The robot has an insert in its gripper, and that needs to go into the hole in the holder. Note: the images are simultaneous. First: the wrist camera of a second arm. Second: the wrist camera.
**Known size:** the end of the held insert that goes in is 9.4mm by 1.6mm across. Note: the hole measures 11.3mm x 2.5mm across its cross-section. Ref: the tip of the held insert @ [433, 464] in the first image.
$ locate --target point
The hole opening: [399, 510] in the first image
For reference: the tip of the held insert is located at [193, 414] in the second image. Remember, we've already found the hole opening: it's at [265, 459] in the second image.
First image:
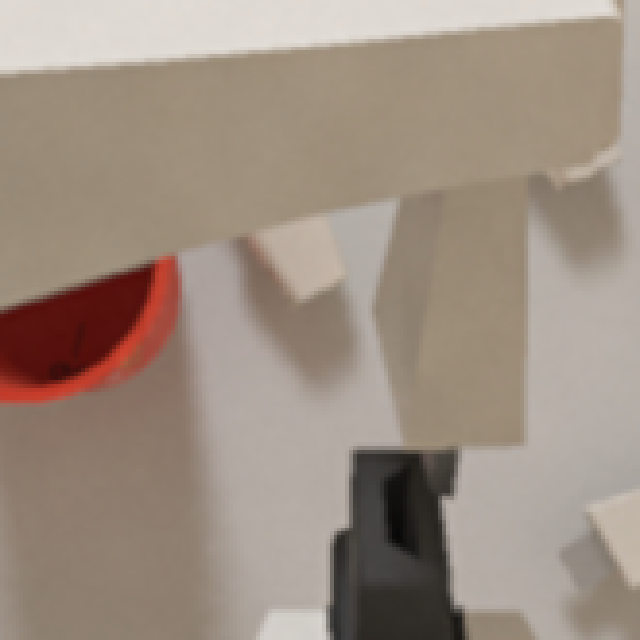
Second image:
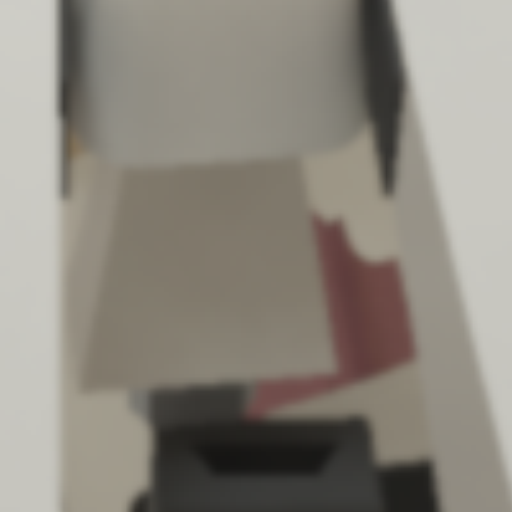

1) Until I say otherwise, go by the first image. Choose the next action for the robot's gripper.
Roll the insert 4.7° clockwise, as seen from its back end. Move the insert 2.5 mm to the left and 5.2 mm nearer to the camera. Then slide it straight in.

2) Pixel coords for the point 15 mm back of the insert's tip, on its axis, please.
[451, 317]

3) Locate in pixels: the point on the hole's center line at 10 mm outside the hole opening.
[405, 414]

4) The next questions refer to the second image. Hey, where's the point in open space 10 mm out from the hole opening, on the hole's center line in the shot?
[272, 369]

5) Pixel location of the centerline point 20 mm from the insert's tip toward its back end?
[202, 219]

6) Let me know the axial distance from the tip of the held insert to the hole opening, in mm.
0.7 mm

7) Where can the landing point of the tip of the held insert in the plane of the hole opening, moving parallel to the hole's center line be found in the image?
[193, 420]

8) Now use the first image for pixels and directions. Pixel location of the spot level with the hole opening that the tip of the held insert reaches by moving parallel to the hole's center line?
[433, 469]
